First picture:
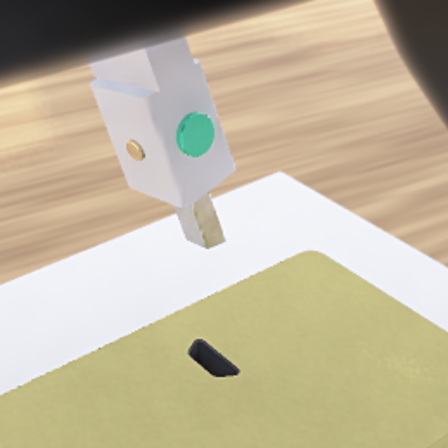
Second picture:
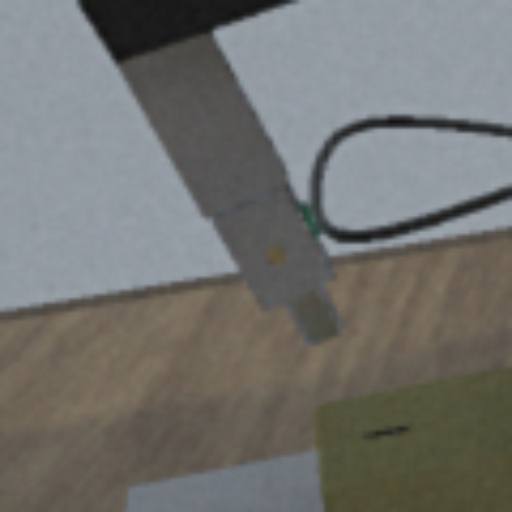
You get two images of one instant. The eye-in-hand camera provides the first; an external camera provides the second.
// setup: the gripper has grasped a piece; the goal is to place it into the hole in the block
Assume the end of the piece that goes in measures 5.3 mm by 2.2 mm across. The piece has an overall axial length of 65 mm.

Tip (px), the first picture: x=203, y=239
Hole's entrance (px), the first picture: x=210, y=359
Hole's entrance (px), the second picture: x=386, y=432
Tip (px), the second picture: x=326, y=337
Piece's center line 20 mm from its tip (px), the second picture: x=250, y=201
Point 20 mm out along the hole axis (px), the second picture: x=351, y=272
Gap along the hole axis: 12.6 mm
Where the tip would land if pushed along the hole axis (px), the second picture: x=348, y=437
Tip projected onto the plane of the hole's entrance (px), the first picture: x=192, y=330
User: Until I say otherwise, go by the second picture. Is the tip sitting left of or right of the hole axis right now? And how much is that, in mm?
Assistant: 4.5 mm left
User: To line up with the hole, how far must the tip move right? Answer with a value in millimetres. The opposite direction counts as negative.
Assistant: +4.5
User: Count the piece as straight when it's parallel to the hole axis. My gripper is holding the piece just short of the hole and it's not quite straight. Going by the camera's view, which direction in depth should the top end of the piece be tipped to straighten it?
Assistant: Away from the camera
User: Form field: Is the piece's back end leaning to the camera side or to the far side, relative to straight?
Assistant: The back end leans 16.6° to the camera side.
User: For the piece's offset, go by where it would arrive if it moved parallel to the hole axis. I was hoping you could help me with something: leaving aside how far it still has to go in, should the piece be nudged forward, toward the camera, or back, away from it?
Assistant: forward
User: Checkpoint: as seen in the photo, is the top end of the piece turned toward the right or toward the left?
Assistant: left
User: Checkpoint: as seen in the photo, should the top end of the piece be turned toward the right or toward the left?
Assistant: right
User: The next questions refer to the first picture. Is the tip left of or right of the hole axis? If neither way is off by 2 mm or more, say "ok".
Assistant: Left
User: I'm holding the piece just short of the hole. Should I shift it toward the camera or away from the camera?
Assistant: I should shift it toward the camera.
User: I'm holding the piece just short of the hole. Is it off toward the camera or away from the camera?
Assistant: It's off away from the camera.
